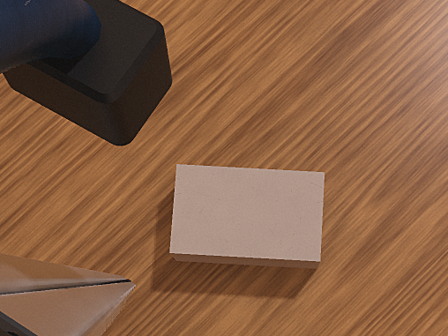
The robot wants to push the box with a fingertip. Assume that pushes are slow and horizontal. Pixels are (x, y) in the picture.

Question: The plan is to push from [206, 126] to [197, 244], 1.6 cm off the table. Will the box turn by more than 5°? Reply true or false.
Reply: true
